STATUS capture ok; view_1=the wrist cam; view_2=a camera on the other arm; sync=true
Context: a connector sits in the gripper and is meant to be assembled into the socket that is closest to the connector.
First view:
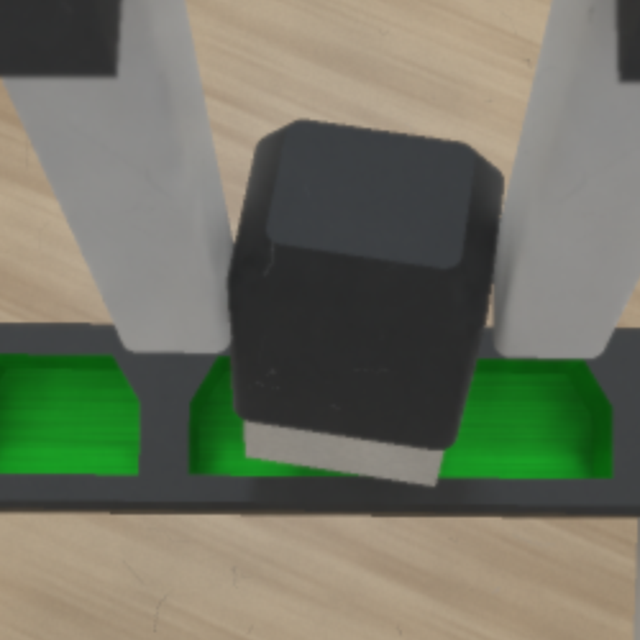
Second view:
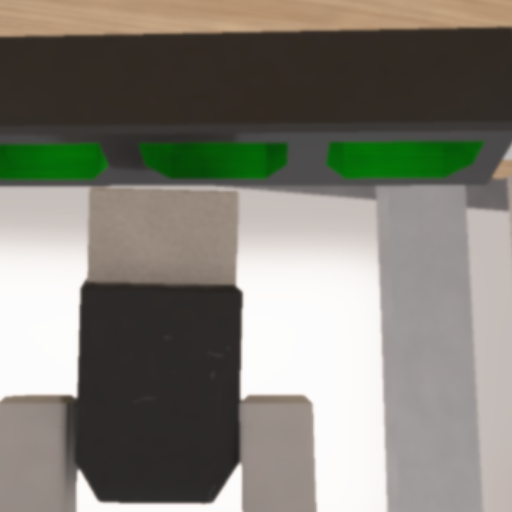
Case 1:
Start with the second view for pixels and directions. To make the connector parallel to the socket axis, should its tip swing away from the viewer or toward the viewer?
Away

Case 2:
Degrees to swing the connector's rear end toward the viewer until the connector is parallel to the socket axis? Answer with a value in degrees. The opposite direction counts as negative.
21

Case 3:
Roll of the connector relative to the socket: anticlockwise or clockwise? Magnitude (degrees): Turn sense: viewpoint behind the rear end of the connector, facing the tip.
Clockwise, 9°

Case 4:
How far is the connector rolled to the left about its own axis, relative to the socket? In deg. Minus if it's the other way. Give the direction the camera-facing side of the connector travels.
-9

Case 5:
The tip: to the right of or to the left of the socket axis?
Left

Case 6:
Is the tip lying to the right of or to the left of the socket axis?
Left

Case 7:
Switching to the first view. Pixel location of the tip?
[349, 418]

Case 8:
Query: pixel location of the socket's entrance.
[282, 415]

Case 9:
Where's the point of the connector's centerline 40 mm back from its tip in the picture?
[369, 221]

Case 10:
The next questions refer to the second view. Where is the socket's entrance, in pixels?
[215, 161]

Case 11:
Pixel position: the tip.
[163, 190]

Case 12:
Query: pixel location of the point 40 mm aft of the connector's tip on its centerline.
[155, 458]

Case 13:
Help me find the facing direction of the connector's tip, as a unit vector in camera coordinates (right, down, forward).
[0.03, -1.00, 0.02]

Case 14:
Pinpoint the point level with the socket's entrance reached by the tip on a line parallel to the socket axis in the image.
[164, 160]

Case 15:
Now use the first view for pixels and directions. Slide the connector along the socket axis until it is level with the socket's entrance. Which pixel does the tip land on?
[348, 422]
